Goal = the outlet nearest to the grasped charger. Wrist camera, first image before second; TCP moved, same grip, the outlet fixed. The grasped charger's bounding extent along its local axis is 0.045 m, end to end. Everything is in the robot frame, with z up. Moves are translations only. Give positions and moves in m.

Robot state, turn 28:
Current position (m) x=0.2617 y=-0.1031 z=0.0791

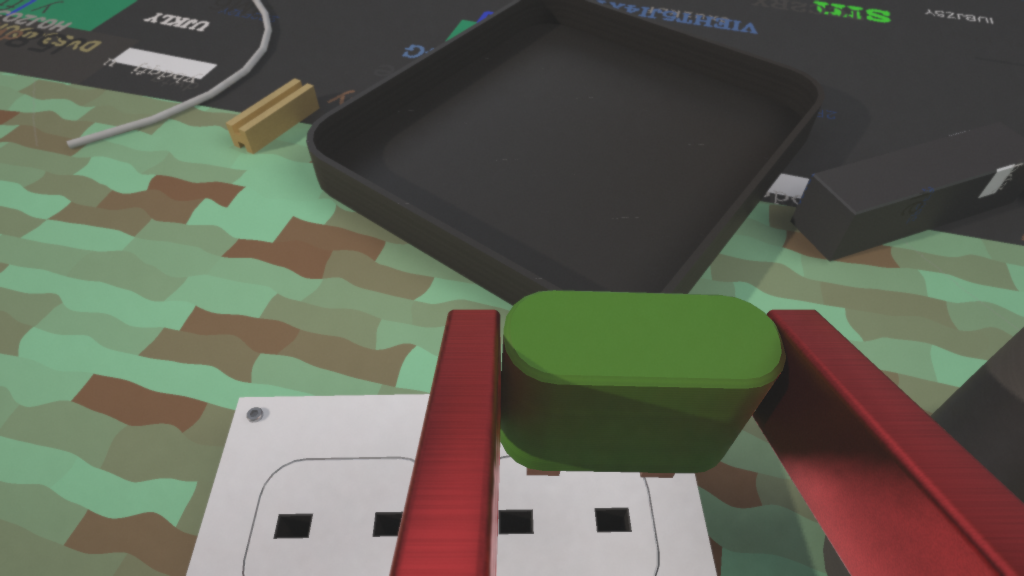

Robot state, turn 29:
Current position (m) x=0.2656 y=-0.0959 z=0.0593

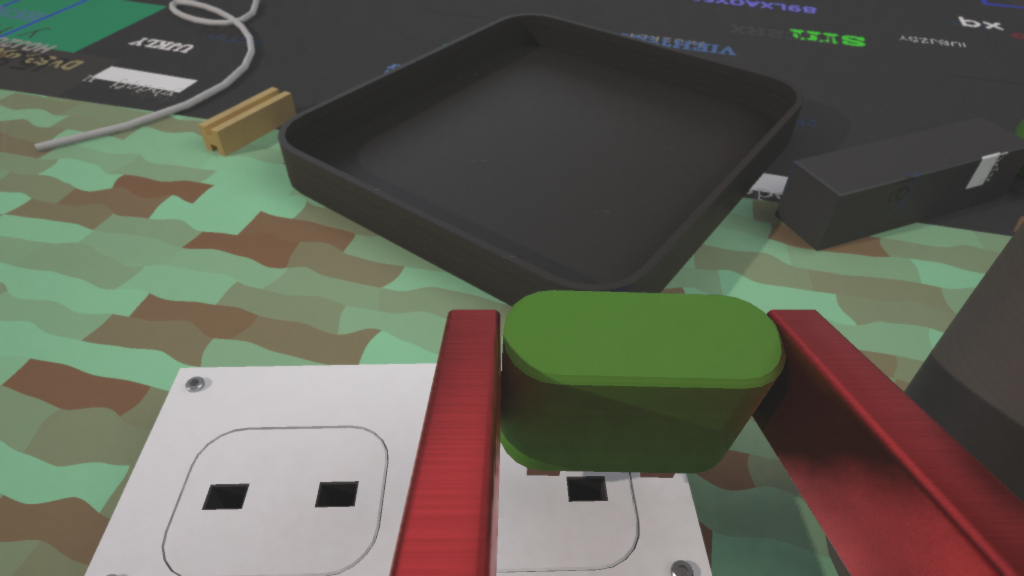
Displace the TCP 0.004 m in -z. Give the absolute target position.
x=0.2656 y=-0.0959 z=0.0553
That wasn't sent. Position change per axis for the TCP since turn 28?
x=0.0039 y=0.0072 z=-0.0198
